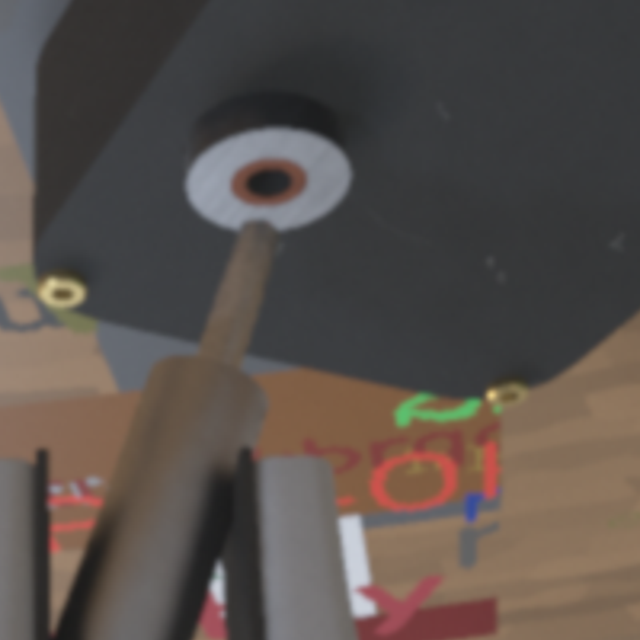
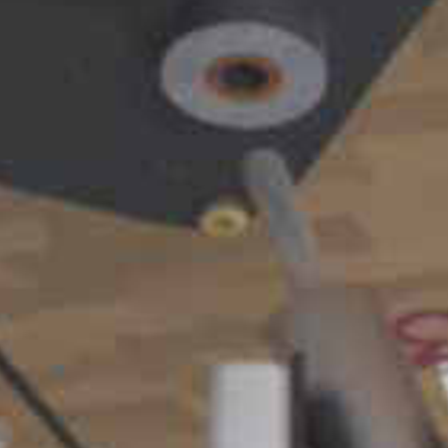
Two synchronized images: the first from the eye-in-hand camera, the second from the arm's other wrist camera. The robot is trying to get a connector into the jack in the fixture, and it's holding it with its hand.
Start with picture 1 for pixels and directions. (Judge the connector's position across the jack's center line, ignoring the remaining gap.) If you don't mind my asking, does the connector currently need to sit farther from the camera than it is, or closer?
farther
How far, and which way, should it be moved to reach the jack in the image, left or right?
1.1 mm right
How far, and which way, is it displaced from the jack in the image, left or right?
1.1 mm left
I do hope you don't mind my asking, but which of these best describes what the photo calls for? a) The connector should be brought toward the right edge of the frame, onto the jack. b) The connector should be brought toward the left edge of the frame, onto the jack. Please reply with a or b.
a
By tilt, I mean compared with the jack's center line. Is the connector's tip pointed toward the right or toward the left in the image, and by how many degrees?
Toward the right, 19°
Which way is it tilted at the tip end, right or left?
right
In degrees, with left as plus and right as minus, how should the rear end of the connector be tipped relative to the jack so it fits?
-19°
